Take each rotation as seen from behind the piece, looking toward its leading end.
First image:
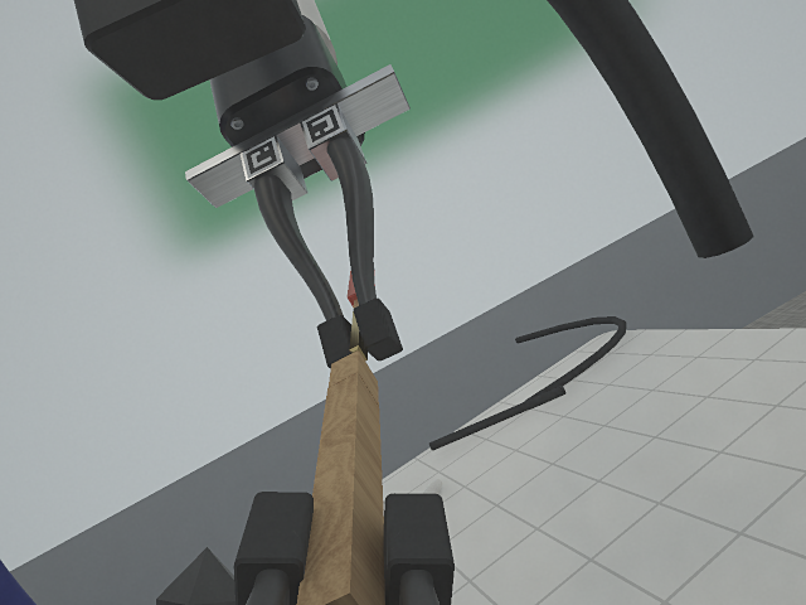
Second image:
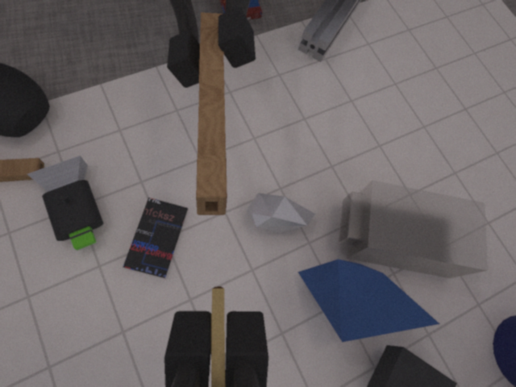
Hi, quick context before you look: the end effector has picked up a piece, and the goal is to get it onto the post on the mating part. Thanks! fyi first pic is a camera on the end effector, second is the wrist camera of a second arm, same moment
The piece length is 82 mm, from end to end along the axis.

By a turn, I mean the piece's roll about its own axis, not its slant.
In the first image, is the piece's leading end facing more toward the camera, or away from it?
away
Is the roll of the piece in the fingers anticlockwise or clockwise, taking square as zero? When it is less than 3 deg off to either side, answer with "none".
anticlockwise
